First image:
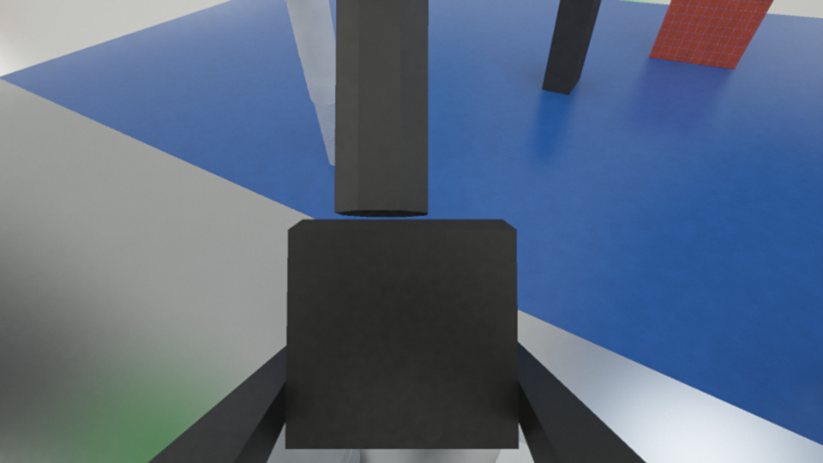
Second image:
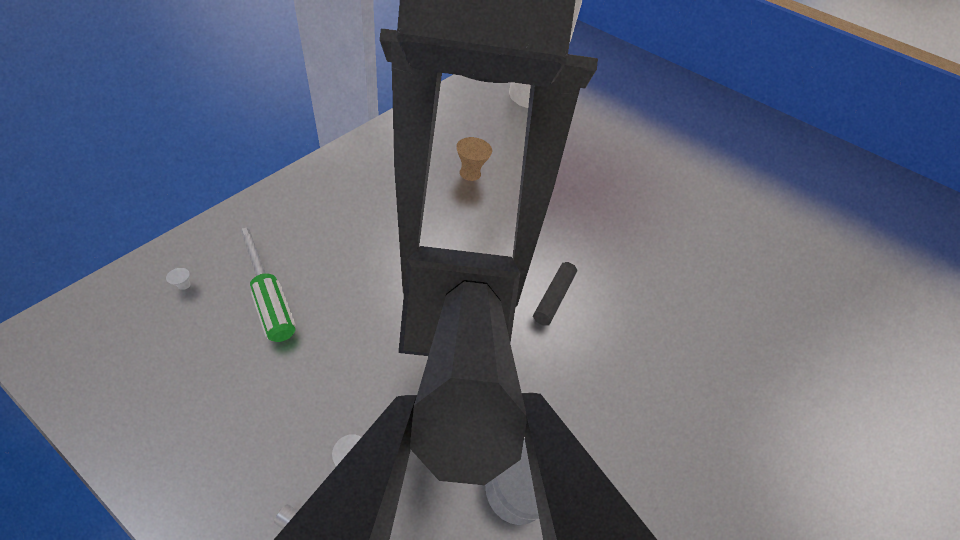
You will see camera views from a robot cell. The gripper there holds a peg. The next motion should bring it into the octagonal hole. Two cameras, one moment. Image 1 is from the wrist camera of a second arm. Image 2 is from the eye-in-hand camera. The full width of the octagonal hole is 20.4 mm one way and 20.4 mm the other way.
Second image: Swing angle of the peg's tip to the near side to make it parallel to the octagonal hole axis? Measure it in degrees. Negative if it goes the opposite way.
0
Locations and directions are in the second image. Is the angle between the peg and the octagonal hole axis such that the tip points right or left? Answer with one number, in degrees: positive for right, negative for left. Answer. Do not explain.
0
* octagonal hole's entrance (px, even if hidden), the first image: [383, 223]
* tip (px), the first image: [382, 214]
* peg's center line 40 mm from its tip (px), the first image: [383, 40]
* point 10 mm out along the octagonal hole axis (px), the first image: [383, 178]
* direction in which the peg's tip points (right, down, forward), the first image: [0.00, 1.00, -0.03]
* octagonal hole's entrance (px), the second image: [472, 307]
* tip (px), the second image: [472, 309]
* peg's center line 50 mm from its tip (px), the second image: [470, 363]
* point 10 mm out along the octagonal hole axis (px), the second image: [471, 315]
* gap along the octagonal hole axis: 2.0 mm
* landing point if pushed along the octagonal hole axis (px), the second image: [472, 308]
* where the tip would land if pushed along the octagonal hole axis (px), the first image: [382, 223]
